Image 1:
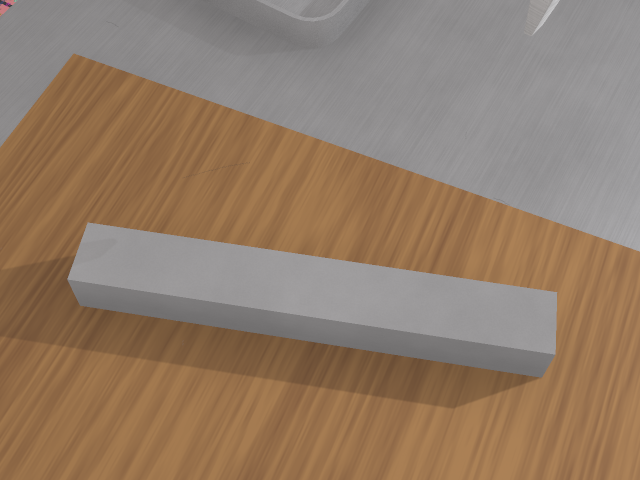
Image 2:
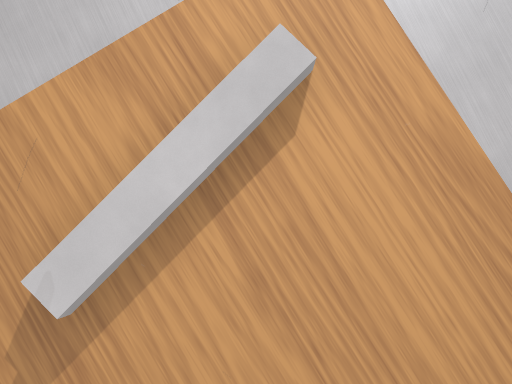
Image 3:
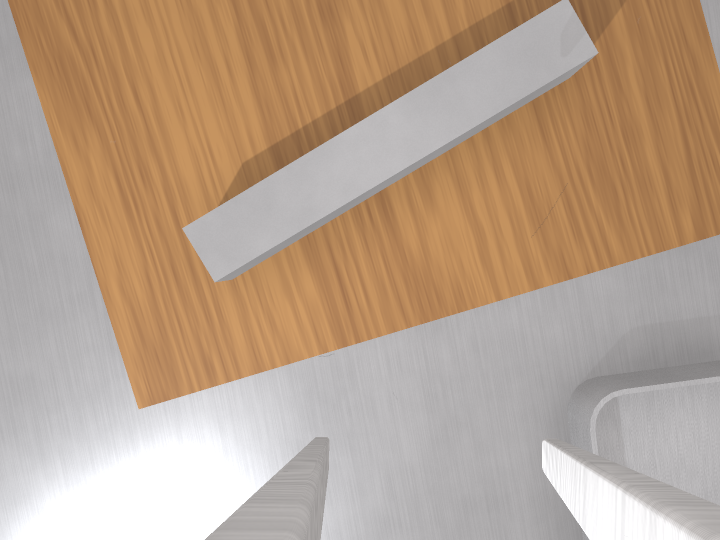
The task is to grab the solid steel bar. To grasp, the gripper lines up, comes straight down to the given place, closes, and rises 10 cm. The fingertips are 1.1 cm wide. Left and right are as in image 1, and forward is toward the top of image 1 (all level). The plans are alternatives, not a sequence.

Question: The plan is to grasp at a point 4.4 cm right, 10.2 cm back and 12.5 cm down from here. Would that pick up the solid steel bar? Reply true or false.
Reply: false

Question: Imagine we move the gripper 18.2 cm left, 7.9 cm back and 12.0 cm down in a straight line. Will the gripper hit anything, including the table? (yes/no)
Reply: yes
